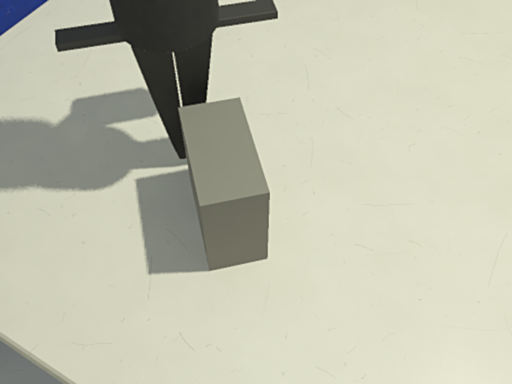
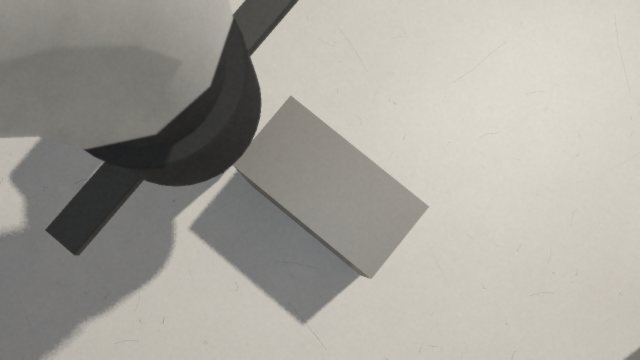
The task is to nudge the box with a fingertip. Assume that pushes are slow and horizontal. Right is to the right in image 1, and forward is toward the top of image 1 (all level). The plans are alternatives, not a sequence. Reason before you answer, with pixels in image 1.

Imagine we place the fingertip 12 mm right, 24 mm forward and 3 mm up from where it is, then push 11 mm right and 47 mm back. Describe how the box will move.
Center of mass: (224, 185)
Path: (205, 129) to (217, 176)
Looking along the push, its line passes 1 mm right of the center of mass.
That leaves almost no lever to turn it.
Answer: It slides along with almost no turn.

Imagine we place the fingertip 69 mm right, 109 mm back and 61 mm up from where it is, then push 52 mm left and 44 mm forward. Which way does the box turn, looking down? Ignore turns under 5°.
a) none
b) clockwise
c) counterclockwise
Center of mass: (224, 185)
Path: (283, 232) to (198, 172)
Looking along the push, its line passes 18 mm left of the center of mass.
Pushing on the left turns it clockwise.
Answer: b

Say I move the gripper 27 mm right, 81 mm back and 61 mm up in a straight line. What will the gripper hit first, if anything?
Path of the gripper's tip: (189, 154) to (213, 192)
Height above the table: 9 mm to 70 mm
After 15 mm, a finger hits the box at (183, 107).
Answer: The box
